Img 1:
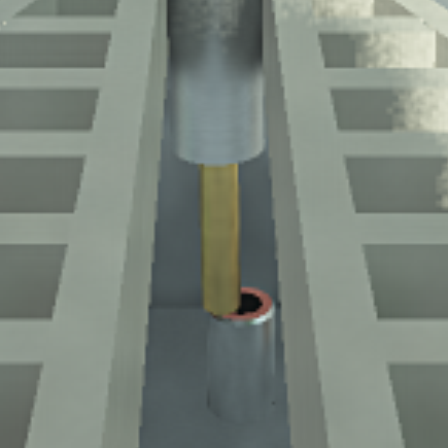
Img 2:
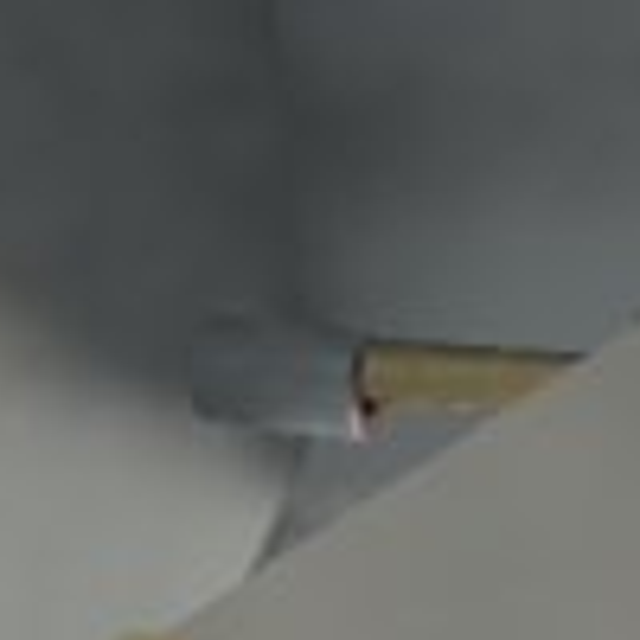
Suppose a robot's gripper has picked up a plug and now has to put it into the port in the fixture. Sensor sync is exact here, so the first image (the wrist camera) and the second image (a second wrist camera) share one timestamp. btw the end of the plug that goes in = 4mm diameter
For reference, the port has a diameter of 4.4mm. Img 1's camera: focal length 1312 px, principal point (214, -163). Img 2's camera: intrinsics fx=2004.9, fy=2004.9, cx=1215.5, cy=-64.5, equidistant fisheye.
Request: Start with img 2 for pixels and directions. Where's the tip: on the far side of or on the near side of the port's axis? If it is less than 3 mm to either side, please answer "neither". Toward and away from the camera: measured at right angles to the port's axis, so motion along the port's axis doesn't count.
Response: neither
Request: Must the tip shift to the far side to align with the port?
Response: Yes
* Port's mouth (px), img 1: (241, 303)
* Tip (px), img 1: (221, 308)
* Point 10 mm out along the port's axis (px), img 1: (241, 214)
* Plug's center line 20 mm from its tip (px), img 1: (217, 125)
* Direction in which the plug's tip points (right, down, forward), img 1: [0.02, 0.98, 0.19]
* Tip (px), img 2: (364, 368)
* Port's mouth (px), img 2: (370, 385)
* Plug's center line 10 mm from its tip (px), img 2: (515, 380)
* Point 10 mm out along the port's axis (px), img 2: (519, 399)
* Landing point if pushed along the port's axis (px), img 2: (361, 368)
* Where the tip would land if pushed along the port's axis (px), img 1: (221, 310)
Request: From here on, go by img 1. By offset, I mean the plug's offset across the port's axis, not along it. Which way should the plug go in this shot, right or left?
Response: It should go right.
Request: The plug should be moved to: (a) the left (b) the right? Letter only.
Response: b
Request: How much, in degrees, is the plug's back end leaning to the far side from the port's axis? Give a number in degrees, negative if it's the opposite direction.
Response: 0
